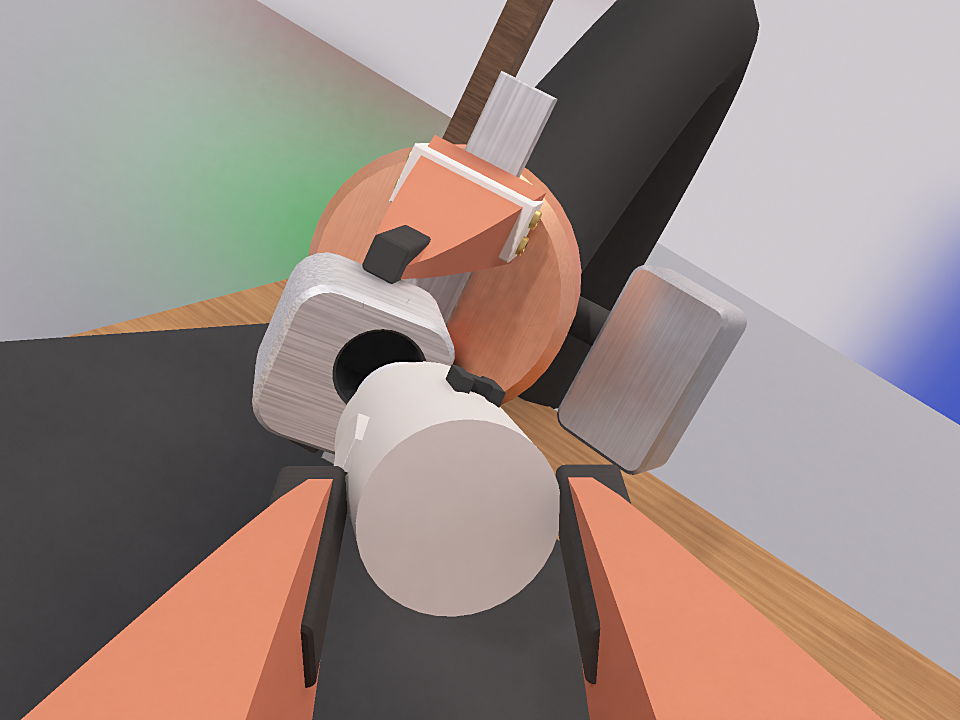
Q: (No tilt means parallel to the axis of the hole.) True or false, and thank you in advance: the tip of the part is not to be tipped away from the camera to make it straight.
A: True

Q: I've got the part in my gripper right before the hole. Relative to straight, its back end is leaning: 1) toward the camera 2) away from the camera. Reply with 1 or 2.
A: 1

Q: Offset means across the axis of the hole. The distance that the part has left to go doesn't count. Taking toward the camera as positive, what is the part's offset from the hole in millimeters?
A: 4 mm

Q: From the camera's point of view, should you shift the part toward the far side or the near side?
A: The far side

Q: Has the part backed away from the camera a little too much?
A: No

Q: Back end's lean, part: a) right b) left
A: a

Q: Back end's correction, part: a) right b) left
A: b

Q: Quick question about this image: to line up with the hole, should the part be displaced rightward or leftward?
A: It should be displaced leftward.

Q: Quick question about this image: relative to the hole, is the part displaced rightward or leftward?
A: It's displaced rightward.

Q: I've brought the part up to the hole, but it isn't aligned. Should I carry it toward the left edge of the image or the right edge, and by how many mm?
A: The left edge, 2 mm
